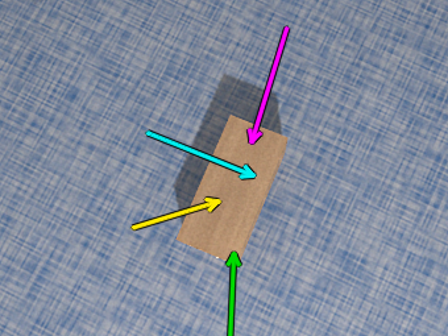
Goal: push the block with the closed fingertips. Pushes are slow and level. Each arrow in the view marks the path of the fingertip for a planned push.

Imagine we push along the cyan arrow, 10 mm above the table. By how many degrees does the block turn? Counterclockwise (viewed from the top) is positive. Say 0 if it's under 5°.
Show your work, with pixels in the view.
The push goes from (148, 133) to (253, 175).
In the view, it goes mostly right.
The center of mass is at (234, 193).
The push's line passes above the center of mass.
Pushing right, above the center of mass, turns it clockwise.
Answer: -45
